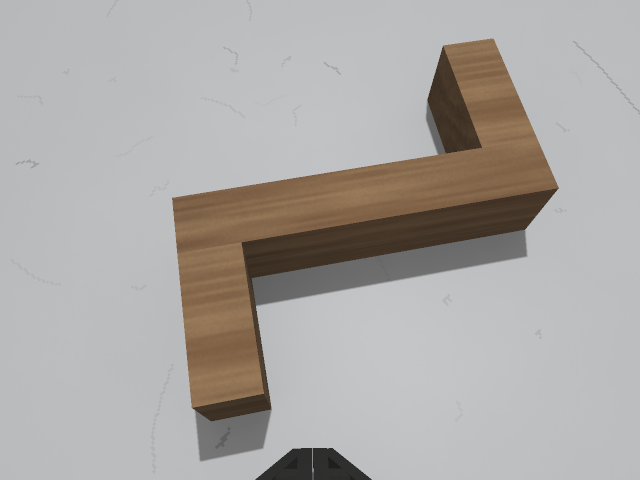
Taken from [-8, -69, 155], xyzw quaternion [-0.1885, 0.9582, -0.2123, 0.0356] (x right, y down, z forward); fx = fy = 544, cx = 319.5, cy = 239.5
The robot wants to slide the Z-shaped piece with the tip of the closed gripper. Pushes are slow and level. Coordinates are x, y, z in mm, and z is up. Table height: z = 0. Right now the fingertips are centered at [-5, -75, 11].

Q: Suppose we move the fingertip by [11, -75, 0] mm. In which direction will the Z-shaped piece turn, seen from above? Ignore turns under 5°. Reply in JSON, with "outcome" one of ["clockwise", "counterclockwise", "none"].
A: {"outcome": "none"}

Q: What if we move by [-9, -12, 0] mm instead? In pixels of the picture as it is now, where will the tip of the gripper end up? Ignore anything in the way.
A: [365, 430]
